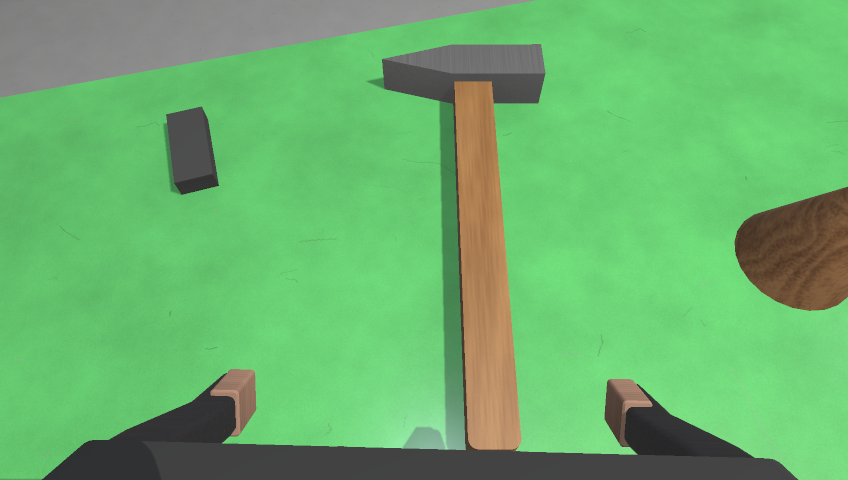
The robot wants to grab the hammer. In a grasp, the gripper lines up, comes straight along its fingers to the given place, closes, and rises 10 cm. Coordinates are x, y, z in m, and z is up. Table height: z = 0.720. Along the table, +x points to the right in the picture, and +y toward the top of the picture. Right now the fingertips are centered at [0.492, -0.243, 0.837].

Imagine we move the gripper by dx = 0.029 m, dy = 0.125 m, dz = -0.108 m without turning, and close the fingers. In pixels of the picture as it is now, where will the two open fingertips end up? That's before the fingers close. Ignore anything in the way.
[388, 224] and [570, 228]

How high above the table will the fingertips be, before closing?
0.009 m

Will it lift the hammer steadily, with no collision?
No.
